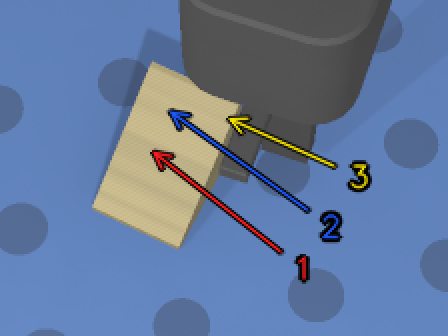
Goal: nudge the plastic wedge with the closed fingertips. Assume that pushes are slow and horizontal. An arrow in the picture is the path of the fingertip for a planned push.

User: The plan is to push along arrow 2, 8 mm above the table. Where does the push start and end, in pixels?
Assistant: From (307, 210) to (171, 112)

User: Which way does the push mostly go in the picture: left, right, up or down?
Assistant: left

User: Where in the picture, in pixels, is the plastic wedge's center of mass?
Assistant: (174, 145)

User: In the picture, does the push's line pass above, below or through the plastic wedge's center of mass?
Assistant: Above it

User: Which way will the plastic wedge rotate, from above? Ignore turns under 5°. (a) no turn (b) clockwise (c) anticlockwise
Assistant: c
